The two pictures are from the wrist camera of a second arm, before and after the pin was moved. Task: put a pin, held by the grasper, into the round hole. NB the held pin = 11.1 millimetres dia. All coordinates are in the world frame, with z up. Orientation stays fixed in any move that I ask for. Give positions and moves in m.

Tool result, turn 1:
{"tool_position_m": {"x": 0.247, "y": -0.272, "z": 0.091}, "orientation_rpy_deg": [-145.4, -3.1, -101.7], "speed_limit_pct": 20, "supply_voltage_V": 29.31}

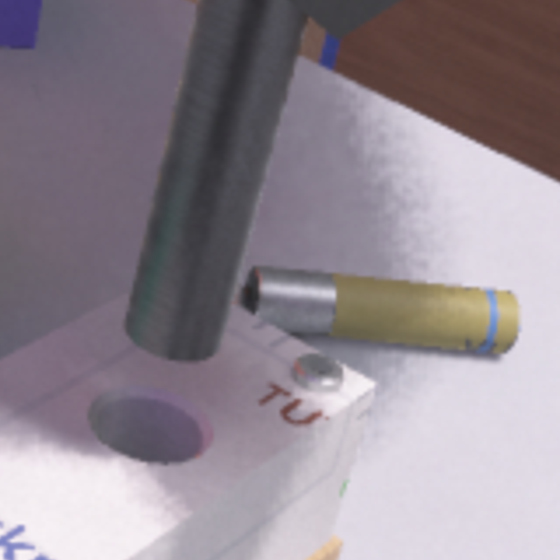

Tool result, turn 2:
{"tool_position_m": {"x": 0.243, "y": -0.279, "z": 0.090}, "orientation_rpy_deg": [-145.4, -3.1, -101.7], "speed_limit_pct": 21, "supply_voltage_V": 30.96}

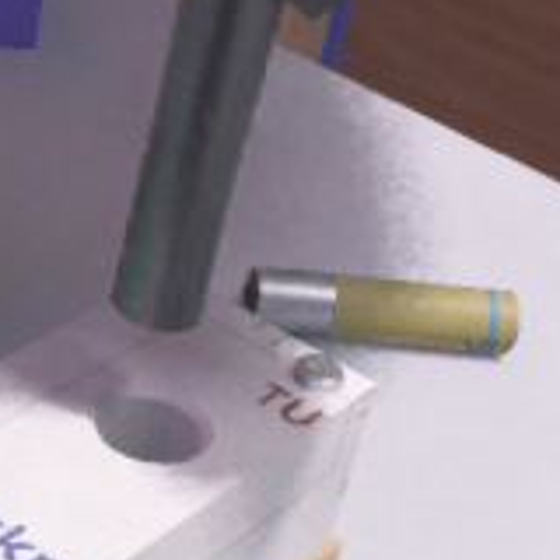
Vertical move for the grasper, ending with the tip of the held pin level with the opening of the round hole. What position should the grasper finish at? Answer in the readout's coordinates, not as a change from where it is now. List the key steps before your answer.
Now at {"x": 0.243, "y": -0.279, "z": 0.090}
Move by {"x": 0.000, "y": 0.000, "z": -0.015}
x: 0.243 + 0.000 = 0.243
y: -0.279 + 0.000 = -0.279
z: 0.090 - 0.015 = 0.075
Answer: {"x": 0.243, "y": -0.279, "z": 0.075}

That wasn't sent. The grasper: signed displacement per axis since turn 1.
{"x": -0.004, "y": -0.007, "z": -0.001}

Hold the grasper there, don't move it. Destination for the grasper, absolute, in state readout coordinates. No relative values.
{"x": 0.243, "y": -0.279, "z": 0.090}
